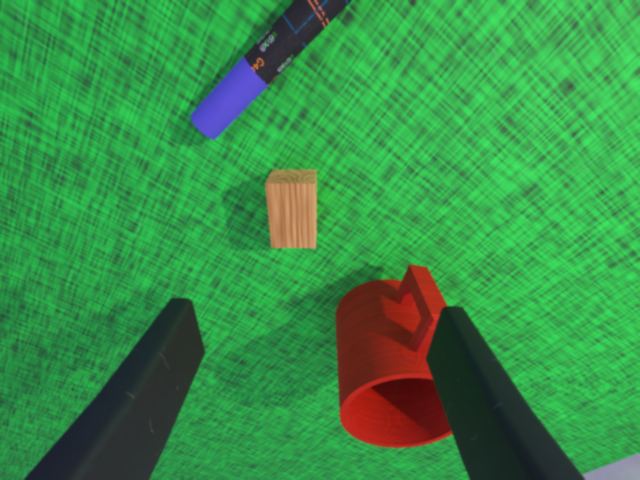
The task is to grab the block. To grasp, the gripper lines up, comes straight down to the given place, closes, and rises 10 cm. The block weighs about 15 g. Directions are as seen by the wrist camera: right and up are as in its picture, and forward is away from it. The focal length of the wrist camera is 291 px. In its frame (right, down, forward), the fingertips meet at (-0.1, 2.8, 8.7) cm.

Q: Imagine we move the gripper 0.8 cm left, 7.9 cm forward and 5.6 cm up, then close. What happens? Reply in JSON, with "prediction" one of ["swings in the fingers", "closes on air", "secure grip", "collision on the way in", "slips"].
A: {"prediction": "secure grip"}

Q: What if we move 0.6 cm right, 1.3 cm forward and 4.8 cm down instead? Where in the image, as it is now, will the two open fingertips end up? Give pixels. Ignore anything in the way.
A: (231, 456) and (435, 462)
